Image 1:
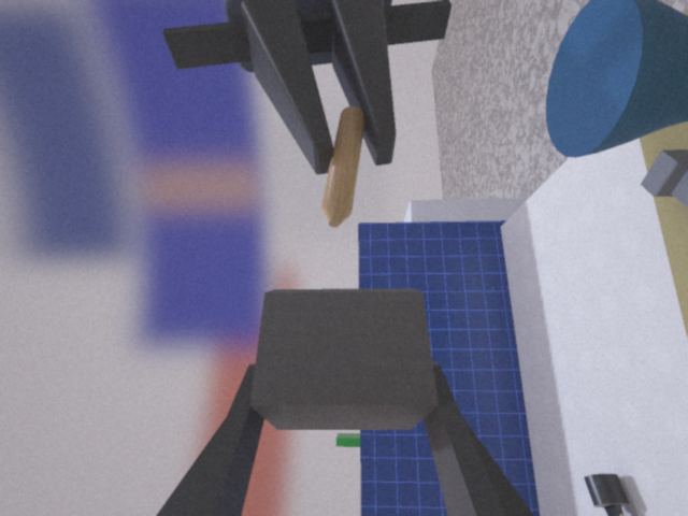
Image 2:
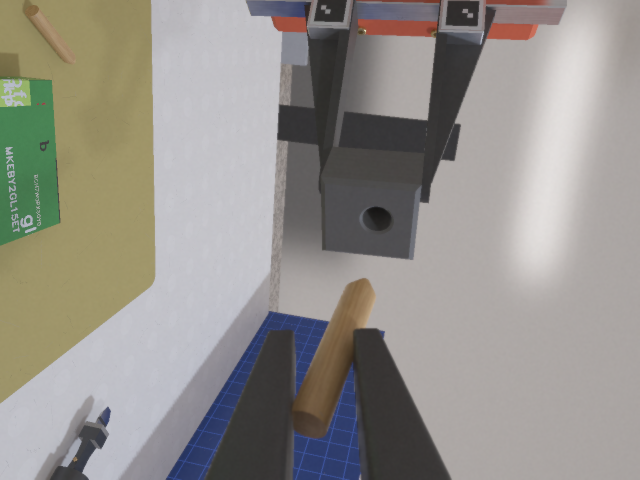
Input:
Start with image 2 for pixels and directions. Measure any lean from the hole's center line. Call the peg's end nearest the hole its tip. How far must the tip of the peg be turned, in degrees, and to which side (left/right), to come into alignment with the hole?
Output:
7 degrees, left
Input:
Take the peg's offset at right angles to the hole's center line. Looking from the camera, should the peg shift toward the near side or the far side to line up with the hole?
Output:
Near side
